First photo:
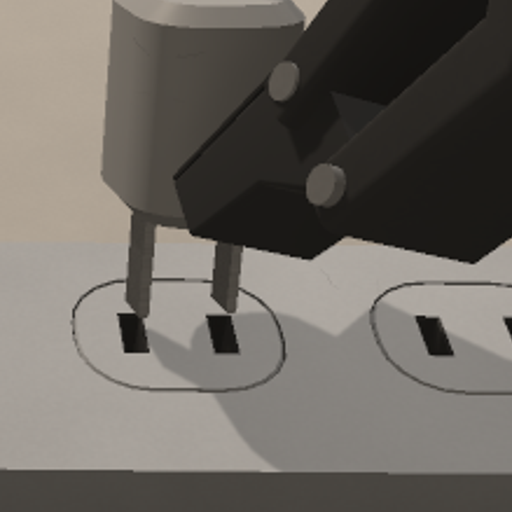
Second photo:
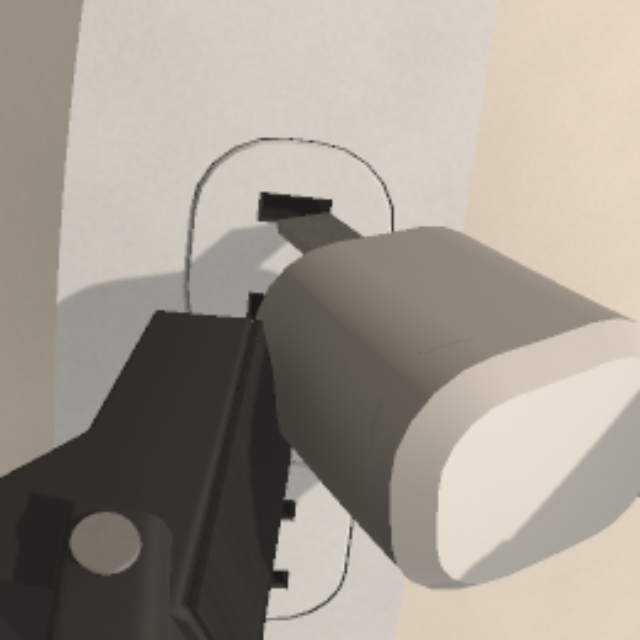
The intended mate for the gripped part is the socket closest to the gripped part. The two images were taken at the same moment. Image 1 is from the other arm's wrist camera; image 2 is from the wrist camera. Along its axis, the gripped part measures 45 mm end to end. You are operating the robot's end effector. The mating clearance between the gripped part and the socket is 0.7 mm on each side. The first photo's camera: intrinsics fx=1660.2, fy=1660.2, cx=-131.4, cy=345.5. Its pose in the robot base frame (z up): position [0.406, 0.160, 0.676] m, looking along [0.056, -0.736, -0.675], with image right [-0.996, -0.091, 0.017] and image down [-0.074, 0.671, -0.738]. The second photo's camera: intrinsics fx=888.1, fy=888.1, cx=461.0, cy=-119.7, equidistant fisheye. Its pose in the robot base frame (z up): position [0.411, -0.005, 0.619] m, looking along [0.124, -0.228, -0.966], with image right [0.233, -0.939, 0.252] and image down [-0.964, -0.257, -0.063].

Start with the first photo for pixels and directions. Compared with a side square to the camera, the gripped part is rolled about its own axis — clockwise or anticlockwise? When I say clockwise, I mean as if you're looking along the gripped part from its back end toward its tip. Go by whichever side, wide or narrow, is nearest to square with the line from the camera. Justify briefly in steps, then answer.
Across its tip, its midline runs from [131, 311] to [228, 306]
Square to the camera, that would run from [129, 304] to [231, 312]
So it's rolled about 20° anticlockwise
So: anticlockwise
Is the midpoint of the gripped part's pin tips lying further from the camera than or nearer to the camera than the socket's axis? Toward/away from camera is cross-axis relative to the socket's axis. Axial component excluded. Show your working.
The first photo: tip at [180, 308], socket at [177, 333]
The second photo: tip at [303, 272], socket at [288, 260]
Let g be the gap along the axis, d the offset away from the first photo's camera, and s the offset to the right in the first photo
s ≈ -0.4 mm
In the first photo it looks 3.5 mm out along the axis: 0.76 g + 0.65 d = 3.5
In the second photo it looks 1.4 mm across the axis (right is positive): 0.85 d - 0.52 s = 1.4
Solving: g = 3.4 mm, d = 1.4 mm
So: further
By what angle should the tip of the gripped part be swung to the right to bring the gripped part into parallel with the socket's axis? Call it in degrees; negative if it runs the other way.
-5
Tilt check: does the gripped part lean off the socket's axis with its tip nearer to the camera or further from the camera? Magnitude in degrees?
19° nearer
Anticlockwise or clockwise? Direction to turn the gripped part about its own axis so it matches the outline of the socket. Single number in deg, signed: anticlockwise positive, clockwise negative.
-8
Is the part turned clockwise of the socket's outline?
No.
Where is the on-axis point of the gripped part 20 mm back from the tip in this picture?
[192, 172]
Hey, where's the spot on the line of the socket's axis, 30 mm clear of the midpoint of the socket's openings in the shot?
[210, 161]
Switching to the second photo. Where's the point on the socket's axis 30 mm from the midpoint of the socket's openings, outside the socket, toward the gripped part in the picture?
[313, 379]
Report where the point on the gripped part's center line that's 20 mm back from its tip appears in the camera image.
[390, 346]
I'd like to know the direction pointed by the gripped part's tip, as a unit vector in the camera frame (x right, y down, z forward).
[-0.55, 0.01, 0.83]
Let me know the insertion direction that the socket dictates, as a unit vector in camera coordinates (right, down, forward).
[-0.25, 0.06, 0.97]
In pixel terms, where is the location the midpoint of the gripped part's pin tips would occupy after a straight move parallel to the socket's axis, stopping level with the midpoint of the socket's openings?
[301, 262]
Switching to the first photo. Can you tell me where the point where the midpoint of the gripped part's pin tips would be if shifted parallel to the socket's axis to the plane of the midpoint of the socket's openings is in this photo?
[176, 326]
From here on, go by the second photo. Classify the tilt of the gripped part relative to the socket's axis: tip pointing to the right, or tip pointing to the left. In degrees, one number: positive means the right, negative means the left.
-18
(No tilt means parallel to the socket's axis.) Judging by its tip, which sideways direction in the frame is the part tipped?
Left
